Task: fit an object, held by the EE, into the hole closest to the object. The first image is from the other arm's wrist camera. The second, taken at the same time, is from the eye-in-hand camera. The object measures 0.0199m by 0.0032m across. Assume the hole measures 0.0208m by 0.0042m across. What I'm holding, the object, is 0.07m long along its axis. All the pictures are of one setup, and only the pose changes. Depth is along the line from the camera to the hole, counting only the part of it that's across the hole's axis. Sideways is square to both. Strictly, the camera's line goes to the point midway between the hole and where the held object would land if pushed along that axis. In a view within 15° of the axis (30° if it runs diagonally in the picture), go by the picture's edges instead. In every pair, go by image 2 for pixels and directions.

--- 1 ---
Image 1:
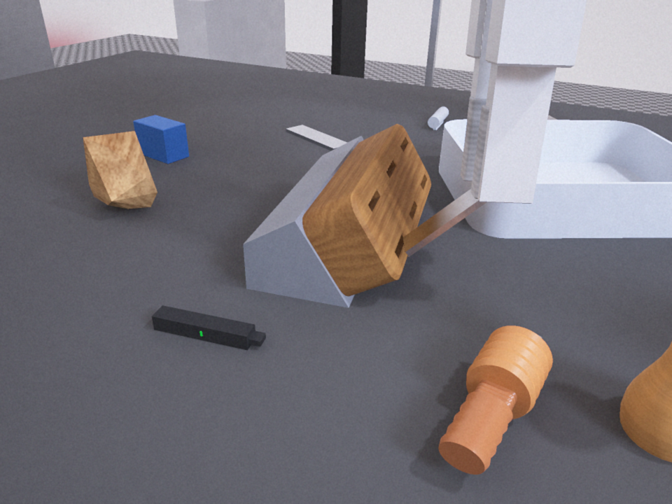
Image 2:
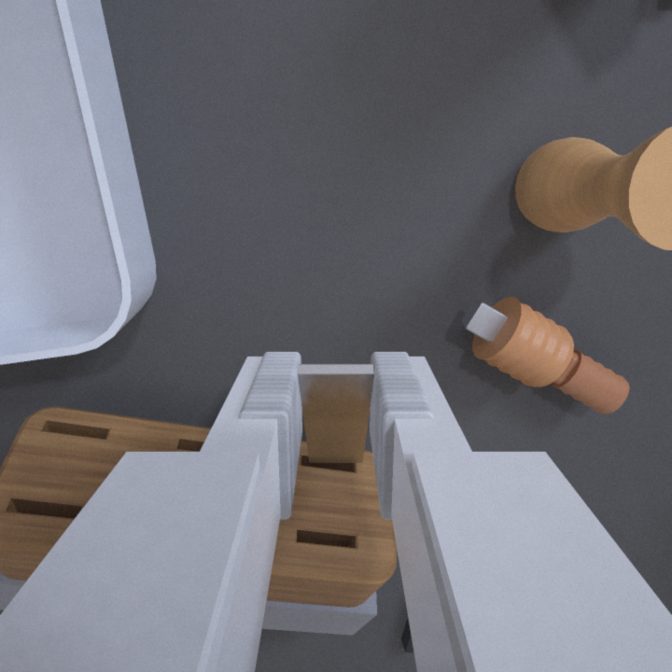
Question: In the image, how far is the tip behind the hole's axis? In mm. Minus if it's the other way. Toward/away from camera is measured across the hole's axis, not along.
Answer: 1.4
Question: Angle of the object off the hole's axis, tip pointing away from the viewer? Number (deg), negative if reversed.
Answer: 15
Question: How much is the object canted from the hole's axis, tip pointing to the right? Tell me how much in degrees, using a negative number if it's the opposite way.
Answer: 9
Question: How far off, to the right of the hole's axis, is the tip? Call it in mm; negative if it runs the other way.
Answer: 1.7
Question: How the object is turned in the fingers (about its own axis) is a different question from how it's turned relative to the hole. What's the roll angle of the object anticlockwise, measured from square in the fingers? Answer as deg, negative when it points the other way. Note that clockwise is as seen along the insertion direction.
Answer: 0
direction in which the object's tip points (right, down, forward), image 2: [0.00, 0.54, 0.84]

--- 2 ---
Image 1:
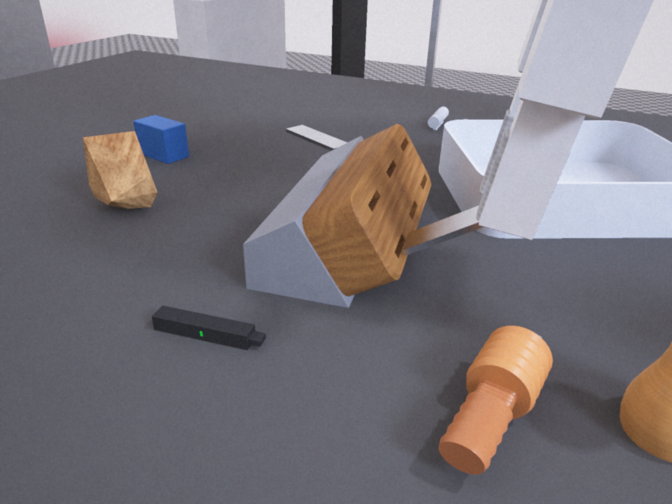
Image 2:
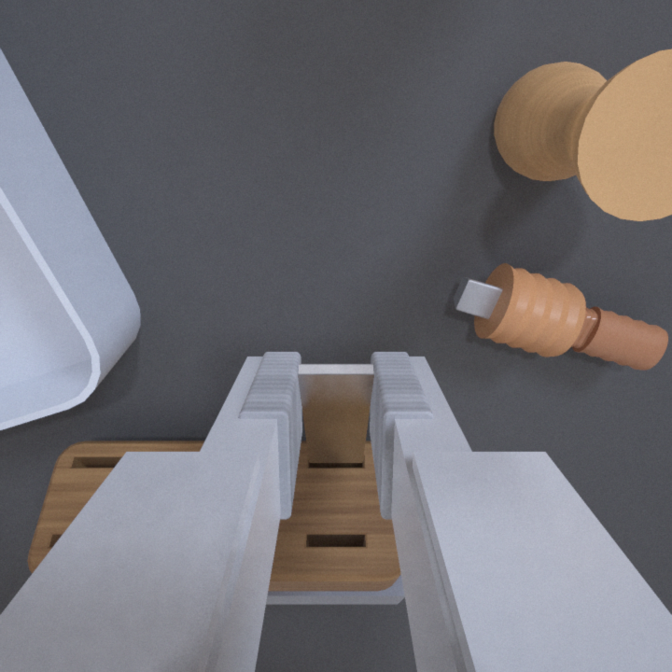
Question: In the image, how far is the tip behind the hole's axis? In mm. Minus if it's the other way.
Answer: 0.0
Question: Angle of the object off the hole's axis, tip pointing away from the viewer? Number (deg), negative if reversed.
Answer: 0
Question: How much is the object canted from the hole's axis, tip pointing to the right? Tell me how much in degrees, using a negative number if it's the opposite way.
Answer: 0
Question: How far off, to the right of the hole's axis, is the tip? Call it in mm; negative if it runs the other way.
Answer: 0.0
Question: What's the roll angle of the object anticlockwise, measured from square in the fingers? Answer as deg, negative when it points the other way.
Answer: 0
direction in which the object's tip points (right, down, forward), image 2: [0.00, 0.54, 0.84]
